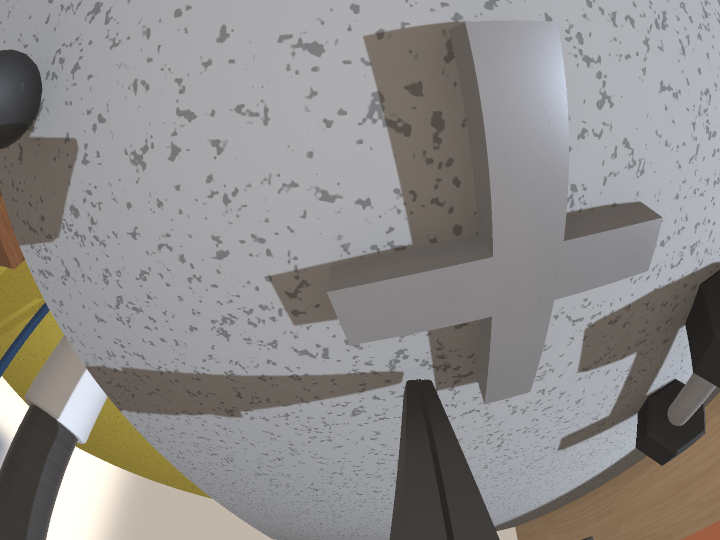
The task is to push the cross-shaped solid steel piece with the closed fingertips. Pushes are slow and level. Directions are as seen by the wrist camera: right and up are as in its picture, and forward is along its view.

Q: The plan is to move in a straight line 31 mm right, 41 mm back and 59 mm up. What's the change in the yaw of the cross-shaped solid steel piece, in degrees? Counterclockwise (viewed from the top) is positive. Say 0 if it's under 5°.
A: 0

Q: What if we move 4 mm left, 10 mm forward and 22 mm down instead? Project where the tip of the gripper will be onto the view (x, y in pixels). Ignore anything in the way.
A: (403, 419)
